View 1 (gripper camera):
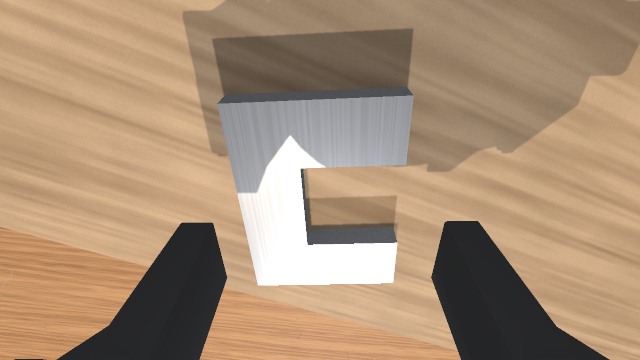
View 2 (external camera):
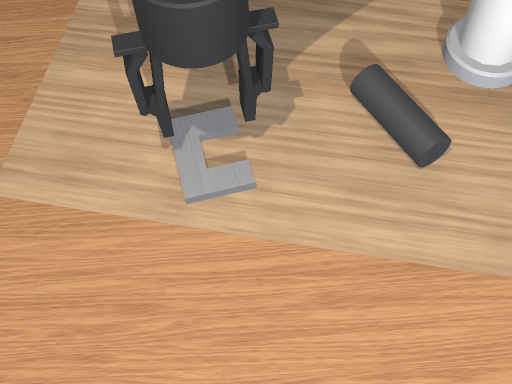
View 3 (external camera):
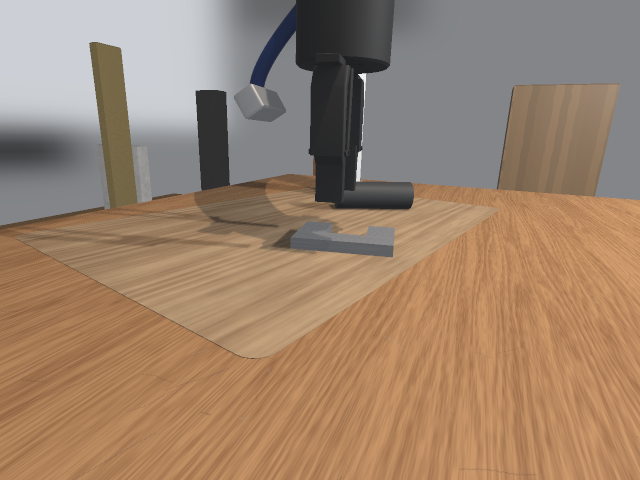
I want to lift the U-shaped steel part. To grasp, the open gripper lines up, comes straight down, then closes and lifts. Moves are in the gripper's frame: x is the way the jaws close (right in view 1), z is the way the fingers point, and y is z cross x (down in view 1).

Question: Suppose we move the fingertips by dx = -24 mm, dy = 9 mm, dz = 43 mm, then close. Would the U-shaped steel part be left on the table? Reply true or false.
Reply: false
